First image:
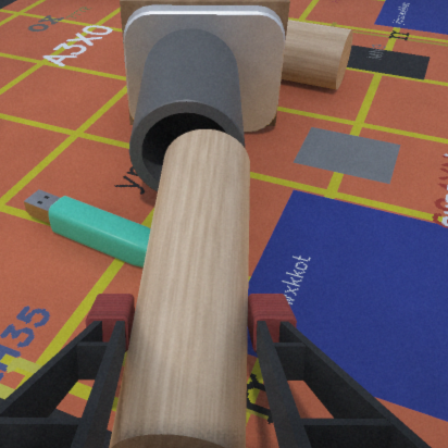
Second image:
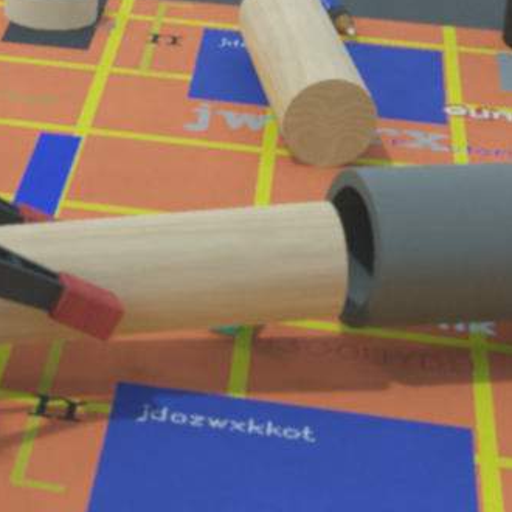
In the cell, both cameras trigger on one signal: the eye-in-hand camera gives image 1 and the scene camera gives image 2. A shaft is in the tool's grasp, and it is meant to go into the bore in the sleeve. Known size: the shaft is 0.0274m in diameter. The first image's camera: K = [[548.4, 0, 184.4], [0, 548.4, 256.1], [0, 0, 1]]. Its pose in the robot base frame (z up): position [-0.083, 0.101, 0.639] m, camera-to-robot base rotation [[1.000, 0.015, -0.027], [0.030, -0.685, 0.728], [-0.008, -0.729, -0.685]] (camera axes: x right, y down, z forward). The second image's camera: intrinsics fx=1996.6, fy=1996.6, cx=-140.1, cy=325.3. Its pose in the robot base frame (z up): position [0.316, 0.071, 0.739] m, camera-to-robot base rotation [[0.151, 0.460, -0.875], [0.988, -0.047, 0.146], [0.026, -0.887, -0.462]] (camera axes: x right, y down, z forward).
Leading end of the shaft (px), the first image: [206, 165]
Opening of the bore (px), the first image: [186, 153]
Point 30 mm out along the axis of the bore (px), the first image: [184, 210]
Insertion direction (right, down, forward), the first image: [0.03, -0.68, 0.73]
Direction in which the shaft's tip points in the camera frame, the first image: [0.09, -0.73, 0.68]
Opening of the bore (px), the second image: [349, 248]
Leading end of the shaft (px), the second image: [329, 260]
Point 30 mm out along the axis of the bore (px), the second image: [227, 253]
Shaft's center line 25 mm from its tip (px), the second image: [223, 268]
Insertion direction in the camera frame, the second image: [0.99, -0.05, 0.15]
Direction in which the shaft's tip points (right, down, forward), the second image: [0.99, -0.08, 0.06]
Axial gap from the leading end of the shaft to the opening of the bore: 7.5 mm
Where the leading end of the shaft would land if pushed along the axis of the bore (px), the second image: [359, 258]
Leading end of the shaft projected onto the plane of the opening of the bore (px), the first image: [206, 153]
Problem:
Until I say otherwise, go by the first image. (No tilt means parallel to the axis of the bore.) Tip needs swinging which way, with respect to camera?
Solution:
Away from the camera.
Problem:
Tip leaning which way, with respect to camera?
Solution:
Toward the camera.
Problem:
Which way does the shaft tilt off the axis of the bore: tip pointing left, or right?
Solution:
Right
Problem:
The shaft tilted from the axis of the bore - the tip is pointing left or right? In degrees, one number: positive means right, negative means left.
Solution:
+3
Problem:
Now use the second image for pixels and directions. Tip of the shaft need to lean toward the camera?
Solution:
No
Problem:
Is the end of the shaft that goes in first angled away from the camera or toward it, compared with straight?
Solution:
toward
